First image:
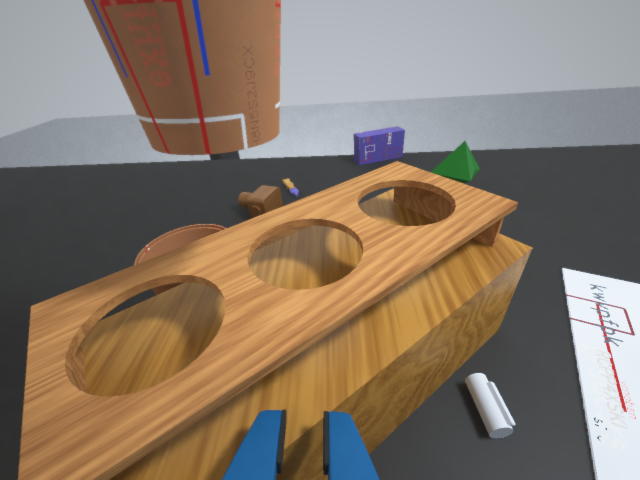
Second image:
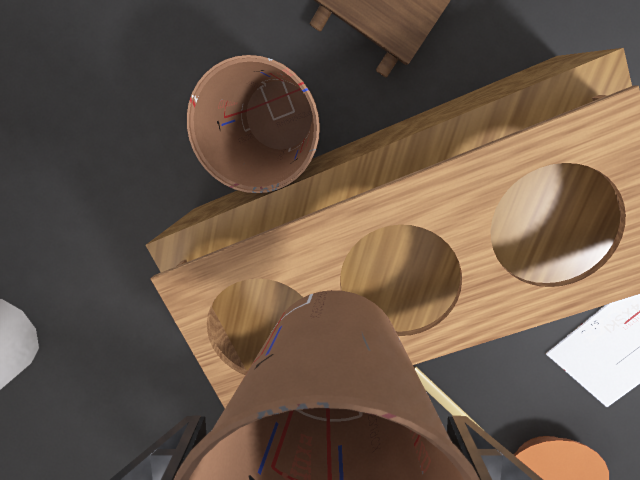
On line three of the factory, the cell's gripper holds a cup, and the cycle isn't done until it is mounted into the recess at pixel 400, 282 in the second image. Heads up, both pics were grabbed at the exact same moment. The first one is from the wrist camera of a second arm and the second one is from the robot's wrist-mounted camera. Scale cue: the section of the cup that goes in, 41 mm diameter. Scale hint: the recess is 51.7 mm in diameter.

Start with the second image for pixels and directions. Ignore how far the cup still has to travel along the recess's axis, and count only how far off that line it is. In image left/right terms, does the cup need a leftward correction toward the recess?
No
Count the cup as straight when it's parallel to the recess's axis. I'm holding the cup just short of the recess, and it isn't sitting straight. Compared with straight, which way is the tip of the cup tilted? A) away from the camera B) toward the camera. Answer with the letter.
A
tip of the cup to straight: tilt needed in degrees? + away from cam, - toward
-2°
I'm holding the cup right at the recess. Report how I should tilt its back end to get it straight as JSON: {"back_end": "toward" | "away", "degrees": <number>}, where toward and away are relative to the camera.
{"back_end": "away", "degrees": 2}
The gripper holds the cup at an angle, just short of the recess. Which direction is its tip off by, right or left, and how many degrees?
Left, 3 degrees
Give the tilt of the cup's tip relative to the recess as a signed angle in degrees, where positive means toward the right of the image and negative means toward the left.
-3°
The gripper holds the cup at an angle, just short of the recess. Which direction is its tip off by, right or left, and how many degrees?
Left, 3 degrees
